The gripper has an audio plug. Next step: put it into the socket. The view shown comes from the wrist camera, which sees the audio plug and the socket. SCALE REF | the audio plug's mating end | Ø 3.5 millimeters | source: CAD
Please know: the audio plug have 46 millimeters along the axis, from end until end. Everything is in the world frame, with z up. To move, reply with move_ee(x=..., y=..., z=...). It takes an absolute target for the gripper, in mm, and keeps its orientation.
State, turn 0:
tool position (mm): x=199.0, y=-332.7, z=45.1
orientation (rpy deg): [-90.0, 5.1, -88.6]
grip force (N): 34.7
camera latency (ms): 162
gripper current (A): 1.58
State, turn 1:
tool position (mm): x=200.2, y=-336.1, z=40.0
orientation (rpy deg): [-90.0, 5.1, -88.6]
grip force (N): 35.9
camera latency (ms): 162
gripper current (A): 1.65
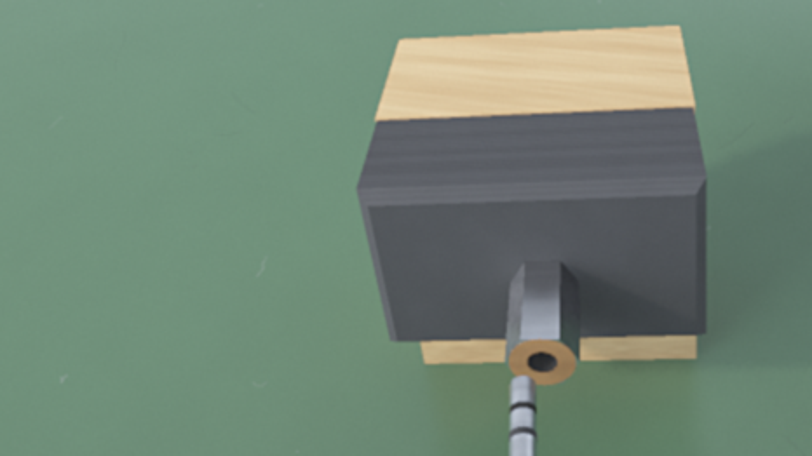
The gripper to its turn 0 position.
move_ee(x=199.0, y=-332.7, z=45.1)
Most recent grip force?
35.9 N
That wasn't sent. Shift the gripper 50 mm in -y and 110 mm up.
move_ee(x=200.2, y=-386.1, z=150.0)
